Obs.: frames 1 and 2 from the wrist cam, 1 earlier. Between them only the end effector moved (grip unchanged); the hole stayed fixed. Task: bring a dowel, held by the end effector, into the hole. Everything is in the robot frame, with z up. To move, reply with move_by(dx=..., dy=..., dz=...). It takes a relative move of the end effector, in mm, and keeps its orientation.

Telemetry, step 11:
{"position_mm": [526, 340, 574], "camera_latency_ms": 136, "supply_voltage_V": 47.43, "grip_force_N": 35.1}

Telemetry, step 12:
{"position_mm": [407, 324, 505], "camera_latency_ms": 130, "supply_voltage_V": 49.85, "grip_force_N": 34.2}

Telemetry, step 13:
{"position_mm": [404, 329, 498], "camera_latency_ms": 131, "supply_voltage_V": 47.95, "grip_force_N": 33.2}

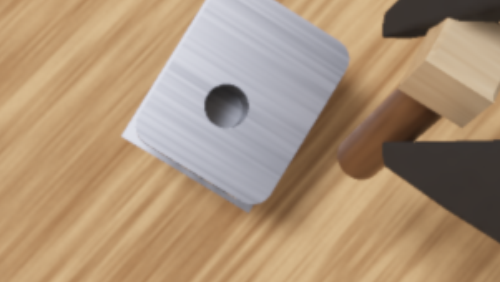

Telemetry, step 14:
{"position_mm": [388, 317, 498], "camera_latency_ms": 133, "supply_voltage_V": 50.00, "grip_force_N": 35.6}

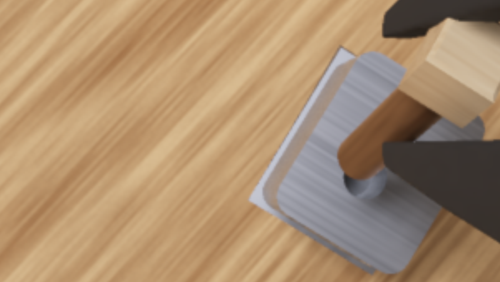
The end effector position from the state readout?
[388, 317, 498]
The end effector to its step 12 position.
move_by(dx=19, dy=7, dz=7)
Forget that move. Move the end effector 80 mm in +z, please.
move_by(dx=0, dy=0, dz=80)
